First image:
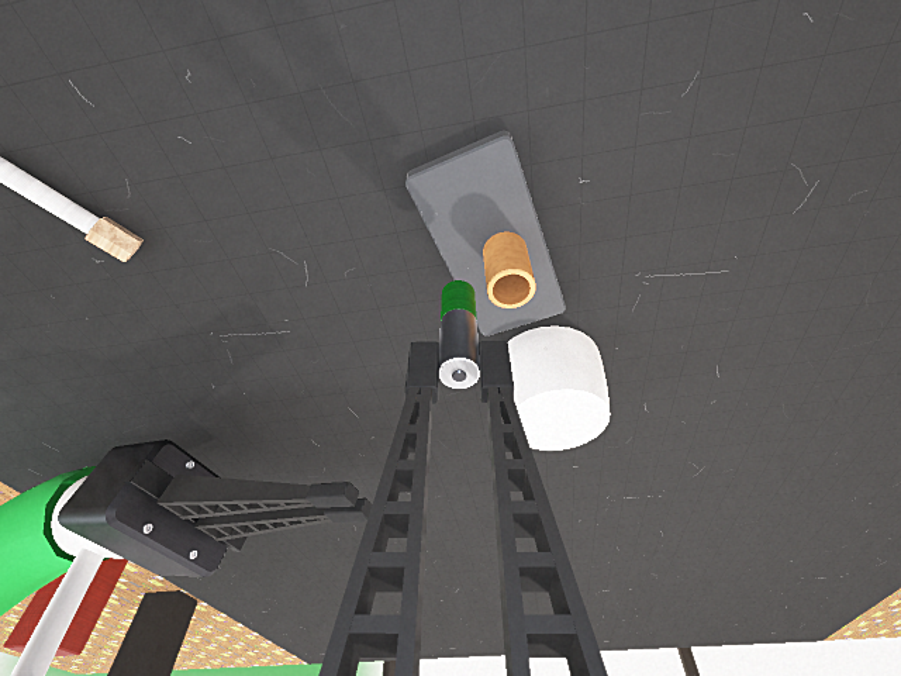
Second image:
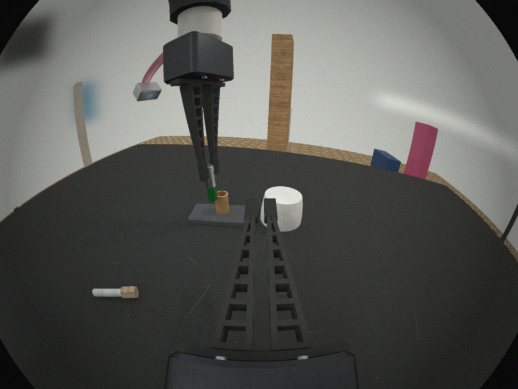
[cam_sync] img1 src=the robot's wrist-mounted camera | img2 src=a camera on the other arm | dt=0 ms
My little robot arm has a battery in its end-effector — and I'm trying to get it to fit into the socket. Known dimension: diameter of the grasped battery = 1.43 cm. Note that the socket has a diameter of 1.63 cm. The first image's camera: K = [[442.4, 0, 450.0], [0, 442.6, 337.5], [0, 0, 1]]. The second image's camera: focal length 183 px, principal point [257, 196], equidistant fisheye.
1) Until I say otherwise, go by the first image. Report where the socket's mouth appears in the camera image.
[511, 289]
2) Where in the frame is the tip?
[458, 294]
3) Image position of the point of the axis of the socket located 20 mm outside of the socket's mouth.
[516, 320]
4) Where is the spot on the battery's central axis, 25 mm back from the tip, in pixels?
[458, 329]
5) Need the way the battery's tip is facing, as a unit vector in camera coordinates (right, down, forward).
[0.01, -0.63, 0.78]
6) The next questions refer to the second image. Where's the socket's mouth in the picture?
[221, 193]
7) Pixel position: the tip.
[213, 199]
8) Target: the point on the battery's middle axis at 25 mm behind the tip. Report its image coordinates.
[210, 183]
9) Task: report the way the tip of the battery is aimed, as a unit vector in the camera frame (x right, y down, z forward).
[0.03, 0.88, 0.47]
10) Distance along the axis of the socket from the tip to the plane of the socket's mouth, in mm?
1.7 mm
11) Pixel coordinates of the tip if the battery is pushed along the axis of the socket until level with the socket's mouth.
[213, 200]
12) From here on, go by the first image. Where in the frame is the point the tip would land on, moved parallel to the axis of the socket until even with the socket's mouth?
[458, 291]
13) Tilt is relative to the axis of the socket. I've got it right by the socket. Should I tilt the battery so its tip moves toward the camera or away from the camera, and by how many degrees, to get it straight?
Tip toward the camera, 4°
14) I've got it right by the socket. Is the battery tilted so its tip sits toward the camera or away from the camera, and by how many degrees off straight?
Tip away from the camera, 4°
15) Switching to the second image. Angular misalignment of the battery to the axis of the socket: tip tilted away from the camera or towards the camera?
towards
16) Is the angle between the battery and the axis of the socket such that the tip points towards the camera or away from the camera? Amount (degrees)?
2° towards
